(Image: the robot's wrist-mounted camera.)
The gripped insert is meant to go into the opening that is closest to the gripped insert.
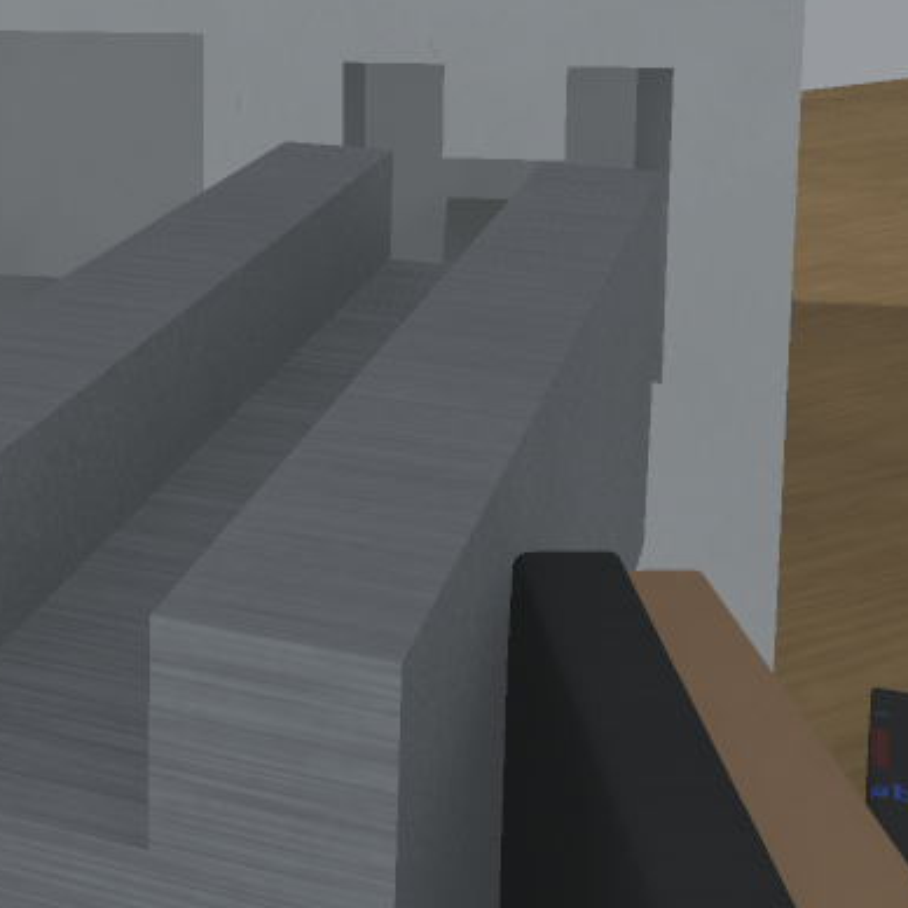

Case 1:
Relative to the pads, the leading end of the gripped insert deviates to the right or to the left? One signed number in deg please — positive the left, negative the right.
-23
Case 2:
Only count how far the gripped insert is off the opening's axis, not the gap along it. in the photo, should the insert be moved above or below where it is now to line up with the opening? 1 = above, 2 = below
1
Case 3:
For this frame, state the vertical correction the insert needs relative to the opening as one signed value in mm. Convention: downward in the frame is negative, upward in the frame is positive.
+3.3 mm
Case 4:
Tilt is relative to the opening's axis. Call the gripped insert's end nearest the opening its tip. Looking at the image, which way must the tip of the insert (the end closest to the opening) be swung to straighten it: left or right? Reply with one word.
left
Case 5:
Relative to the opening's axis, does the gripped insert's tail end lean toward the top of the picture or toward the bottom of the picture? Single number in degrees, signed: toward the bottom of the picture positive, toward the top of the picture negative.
0
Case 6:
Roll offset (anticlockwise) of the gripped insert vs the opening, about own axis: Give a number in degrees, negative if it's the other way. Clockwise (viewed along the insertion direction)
-1
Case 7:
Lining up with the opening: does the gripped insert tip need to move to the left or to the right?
right
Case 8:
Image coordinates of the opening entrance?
[501, 222]
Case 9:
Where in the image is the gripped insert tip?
[460, 337]
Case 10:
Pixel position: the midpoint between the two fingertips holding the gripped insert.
[117, 753]
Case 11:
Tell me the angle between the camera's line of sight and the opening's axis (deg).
14°
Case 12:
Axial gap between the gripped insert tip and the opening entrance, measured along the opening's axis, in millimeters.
Hard to tell from nearly end-on: about 29 to 52 mm. A look from the side would help.
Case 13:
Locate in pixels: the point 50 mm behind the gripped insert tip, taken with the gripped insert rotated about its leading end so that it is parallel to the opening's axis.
[453, 542]
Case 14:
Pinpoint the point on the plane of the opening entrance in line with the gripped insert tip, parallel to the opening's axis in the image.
[463, 247]
